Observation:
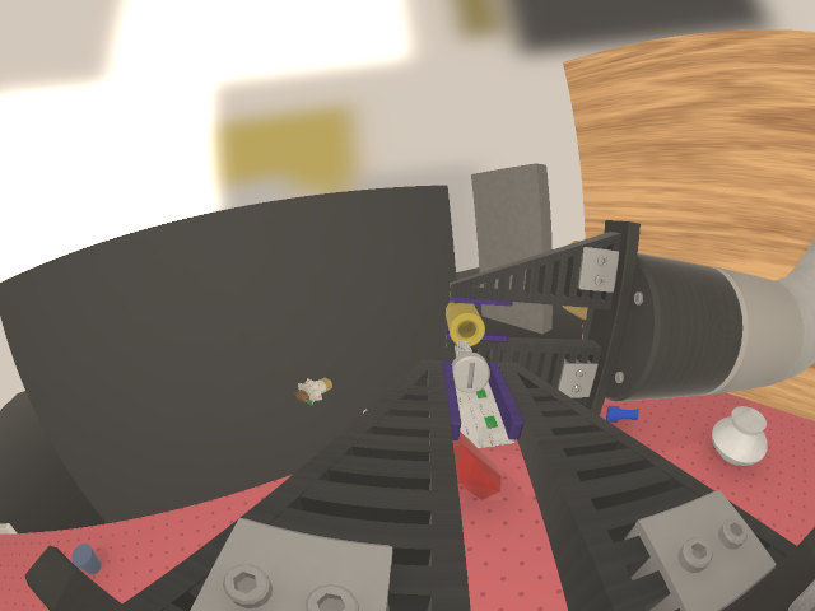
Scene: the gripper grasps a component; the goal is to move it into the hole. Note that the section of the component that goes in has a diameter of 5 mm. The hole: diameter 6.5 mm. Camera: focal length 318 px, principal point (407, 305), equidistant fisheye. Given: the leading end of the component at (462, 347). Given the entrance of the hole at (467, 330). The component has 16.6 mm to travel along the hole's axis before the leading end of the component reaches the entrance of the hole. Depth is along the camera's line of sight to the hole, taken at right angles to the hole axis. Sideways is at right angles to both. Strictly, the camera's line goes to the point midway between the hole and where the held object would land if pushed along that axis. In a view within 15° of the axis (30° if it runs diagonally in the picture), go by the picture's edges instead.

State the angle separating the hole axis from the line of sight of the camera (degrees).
22 deg
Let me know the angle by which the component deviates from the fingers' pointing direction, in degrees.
7 deg
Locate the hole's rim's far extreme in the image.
(470, 338)
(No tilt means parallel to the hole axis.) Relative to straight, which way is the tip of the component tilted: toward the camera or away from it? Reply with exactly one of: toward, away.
away
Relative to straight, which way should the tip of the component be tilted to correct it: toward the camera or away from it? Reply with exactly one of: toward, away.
toward
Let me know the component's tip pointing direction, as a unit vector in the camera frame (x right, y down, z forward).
[0.08, -0.15, 0.98]
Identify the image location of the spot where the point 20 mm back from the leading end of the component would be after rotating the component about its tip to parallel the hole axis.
(471, 378)
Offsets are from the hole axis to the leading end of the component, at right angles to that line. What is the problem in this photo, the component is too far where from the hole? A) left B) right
A
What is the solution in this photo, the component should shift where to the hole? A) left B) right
B
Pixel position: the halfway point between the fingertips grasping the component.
(469, 369)
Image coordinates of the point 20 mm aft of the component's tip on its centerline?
(469, 370)
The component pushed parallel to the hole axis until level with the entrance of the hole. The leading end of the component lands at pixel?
(457, 329)
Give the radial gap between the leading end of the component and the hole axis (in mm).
3.9 mm
